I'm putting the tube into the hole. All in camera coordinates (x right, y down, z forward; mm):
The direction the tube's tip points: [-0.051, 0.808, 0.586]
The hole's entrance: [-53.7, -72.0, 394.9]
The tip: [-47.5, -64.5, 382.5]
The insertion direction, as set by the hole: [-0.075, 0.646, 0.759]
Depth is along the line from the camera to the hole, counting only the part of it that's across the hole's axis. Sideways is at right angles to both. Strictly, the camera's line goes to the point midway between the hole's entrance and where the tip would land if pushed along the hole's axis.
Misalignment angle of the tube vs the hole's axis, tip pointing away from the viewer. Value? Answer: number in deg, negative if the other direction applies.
-13.7
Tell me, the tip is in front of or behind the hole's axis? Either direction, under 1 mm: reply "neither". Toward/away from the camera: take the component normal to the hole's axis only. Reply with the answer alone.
in front
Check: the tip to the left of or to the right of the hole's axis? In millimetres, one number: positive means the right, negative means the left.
4.3
